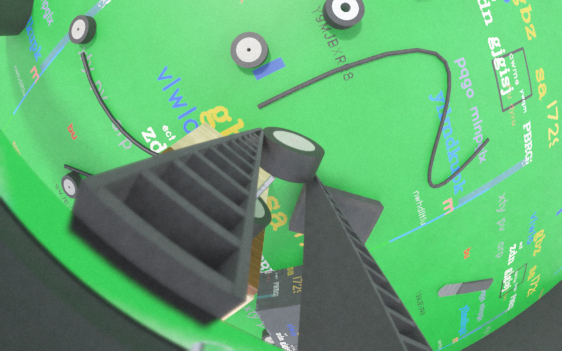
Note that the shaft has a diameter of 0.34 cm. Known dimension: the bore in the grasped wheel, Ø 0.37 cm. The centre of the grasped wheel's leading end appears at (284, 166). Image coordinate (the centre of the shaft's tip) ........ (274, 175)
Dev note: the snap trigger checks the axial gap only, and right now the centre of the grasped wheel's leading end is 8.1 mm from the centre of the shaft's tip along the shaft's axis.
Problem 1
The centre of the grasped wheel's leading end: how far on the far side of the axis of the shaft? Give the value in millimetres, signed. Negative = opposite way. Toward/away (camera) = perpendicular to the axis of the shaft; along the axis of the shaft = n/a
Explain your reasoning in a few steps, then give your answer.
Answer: Leading end at (284, 166), shaft at (274, 175)
Gap along the axis ≈ 8.1 mm
Pushed straight on, it lands at (273, 177)
Its miss has a component of 1.4 px towards the camera
Scale that way ≈ 0.61 px/mm
Offset = 1.4 / 0.61 = 2.3 mm
So: -2.3
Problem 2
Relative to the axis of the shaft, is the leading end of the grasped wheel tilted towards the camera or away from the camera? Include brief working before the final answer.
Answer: If it were straight, the grasped wheel would be seen about 75° from end-on
It's seen about 67° from end-on
Its tail end leans 75 - 67 = 8° towards the camera, so its leading end points away from the camera
So: away
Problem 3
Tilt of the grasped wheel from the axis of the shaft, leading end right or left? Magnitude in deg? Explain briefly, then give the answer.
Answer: Leading end at (284, 166)
10 mm back along its center line: (290, 149)
If it were straight, that would be at (297, 152)
The difference has a component of 6.9 px left
At about 2.01 px/mm, that's 6.9 / 2.01 = 3.4 mm
Its tail end leans asin(3.4 / 10) = 20° that way, so its leading end points right
So: right, 20°
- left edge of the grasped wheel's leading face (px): (256, 153)
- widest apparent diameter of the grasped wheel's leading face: 63 px
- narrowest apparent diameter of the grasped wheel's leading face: 25 px
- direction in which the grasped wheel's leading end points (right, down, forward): [-0.34, 0.86, 0.40]
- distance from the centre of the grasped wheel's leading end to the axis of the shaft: 2.3 mm
